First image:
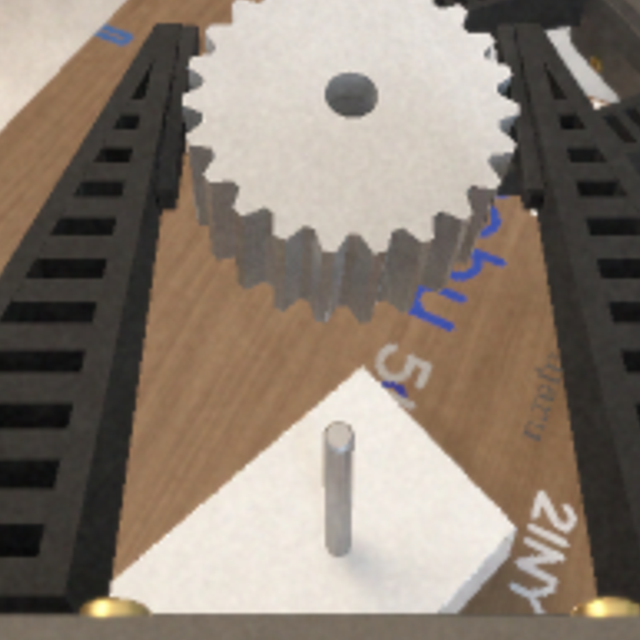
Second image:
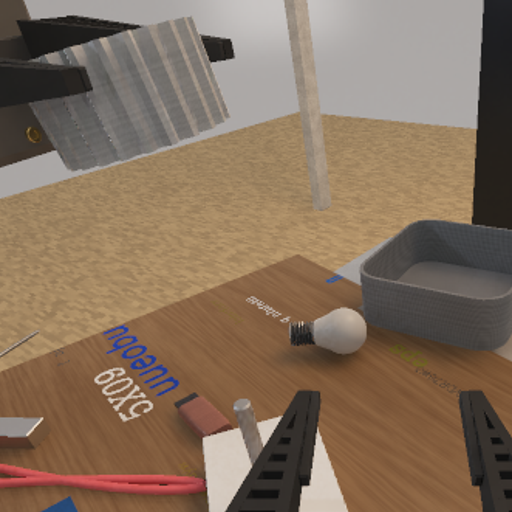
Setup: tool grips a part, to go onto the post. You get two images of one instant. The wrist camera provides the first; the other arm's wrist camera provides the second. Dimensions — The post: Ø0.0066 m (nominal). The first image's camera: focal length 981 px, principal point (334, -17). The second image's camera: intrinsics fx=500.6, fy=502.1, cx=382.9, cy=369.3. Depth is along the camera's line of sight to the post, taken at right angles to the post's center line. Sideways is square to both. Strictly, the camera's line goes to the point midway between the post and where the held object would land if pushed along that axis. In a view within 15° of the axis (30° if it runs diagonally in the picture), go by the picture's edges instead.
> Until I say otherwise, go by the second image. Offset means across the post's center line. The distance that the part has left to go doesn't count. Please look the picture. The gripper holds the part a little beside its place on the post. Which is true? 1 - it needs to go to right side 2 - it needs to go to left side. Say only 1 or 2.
1
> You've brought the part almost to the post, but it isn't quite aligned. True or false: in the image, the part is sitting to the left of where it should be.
True
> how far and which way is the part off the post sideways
2 mm left
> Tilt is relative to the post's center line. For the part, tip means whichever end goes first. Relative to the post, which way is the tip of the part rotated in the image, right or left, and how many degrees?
Right, 9 degrees
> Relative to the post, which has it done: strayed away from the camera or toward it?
away
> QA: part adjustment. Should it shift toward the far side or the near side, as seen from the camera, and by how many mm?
Near side, 2 mm
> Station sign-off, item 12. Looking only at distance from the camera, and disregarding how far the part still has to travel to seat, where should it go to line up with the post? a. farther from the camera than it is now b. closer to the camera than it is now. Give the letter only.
b
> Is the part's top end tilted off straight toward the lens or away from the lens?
Away from the lens, 5 degrees.
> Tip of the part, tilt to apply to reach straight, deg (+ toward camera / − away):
-5°
